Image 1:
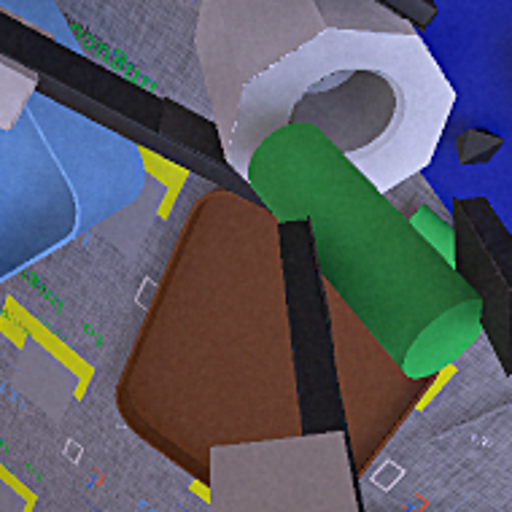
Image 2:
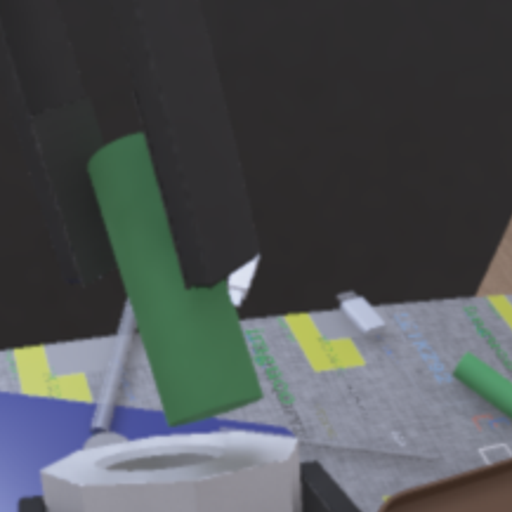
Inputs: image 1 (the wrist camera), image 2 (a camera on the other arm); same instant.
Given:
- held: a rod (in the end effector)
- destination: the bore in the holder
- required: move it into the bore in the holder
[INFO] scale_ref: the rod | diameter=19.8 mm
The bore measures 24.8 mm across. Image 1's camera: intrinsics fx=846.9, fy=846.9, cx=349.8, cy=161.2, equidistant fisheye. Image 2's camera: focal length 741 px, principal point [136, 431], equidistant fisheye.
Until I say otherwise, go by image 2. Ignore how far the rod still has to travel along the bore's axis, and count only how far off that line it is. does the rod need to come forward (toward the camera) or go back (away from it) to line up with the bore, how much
back, 11 mm
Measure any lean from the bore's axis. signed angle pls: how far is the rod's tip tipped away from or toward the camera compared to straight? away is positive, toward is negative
-13°
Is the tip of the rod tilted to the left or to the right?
The tip is tilted to the right.
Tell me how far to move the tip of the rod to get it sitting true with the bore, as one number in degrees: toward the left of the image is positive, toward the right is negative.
11°
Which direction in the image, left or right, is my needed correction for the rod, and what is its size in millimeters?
Left, 12 mm
